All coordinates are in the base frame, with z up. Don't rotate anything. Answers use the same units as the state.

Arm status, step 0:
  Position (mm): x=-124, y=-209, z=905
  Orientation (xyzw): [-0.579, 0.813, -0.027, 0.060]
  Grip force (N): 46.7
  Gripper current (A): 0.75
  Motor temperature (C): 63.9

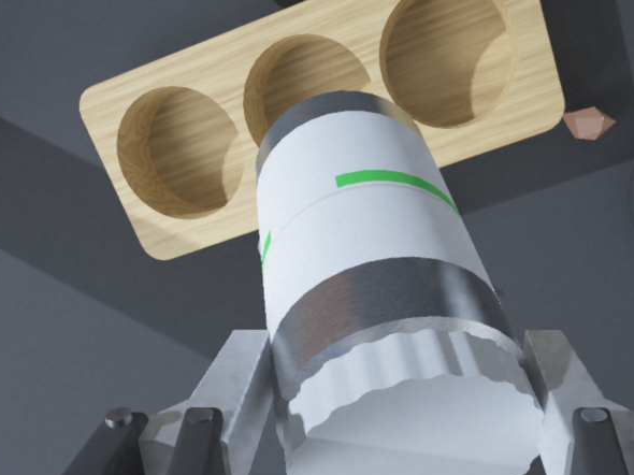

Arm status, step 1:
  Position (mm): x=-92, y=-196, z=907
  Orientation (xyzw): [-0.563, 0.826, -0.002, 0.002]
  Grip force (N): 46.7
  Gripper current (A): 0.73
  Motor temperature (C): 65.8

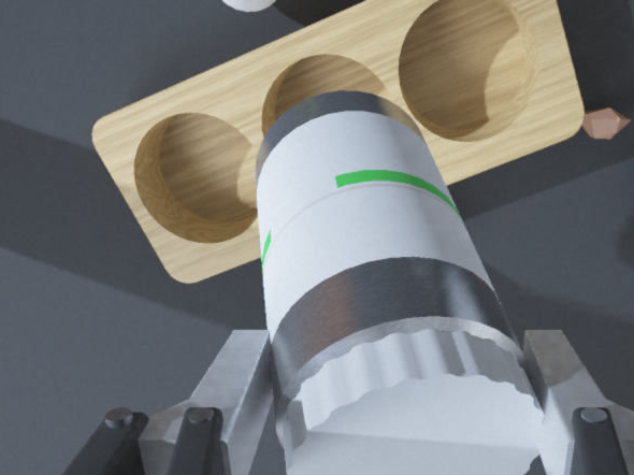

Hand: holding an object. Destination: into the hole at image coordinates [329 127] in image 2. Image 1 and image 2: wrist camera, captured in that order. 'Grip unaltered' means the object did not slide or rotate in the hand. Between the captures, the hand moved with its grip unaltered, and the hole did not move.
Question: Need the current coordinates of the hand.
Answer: x=-92, y=-196, z=907
